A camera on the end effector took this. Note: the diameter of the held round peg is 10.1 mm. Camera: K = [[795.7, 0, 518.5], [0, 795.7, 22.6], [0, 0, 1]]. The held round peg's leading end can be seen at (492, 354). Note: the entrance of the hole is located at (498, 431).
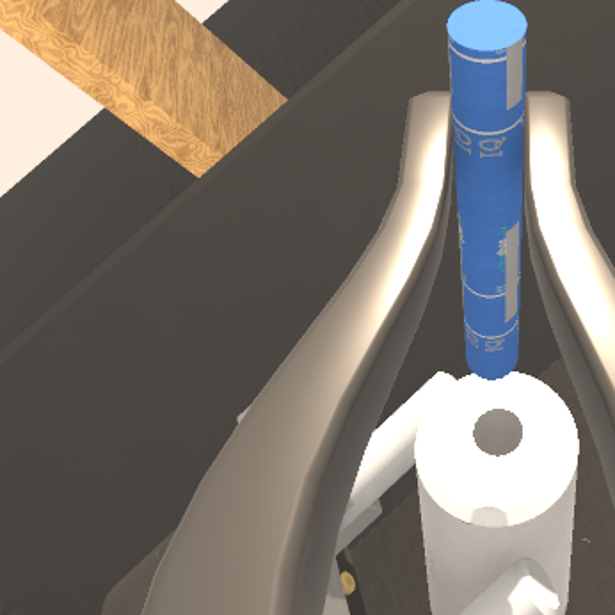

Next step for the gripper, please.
Tilt the held round peg's back end 10° away from the camera, pivoting on its leading end. Shift the held round peg 1 mm right and 2 mm away from the camera. Then slide it straight in.
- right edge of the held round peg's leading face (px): (518, 354)
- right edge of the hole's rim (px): (523, 430)
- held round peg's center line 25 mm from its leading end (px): (491, 282)
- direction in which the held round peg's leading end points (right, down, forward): [-0.01, 0.77, 0.64]
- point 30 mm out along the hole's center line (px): (497, 337)
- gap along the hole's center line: 27 mm
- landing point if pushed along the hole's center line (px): (493, 439)
